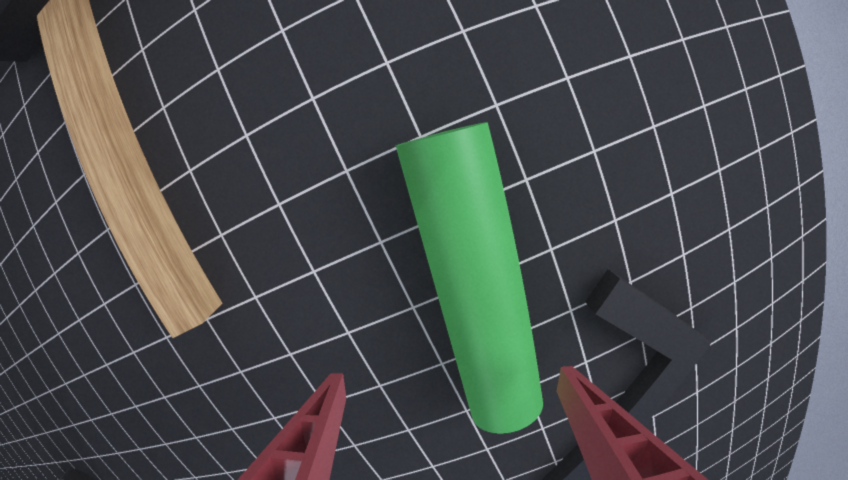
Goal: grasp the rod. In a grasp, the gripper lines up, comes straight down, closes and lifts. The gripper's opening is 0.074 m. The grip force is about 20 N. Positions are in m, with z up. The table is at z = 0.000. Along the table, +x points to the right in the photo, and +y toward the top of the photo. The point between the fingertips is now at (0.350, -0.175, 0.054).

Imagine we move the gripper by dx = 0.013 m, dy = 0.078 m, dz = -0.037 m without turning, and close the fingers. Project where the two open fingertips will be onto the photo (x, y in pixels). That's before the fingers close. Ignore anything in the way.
(385, 142) and (580, 145)

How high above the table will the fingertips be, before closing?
0.017 m

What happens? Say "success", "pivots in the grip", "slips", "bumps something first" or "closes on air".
success

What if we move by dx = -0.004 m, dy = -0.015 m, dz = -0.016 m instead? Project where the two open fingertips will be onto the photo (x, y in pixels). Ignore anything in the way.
(343, 390) and (531, 386)

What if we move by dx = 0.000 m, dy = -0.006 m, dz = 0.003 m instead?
(345, 404) and (558, 397)
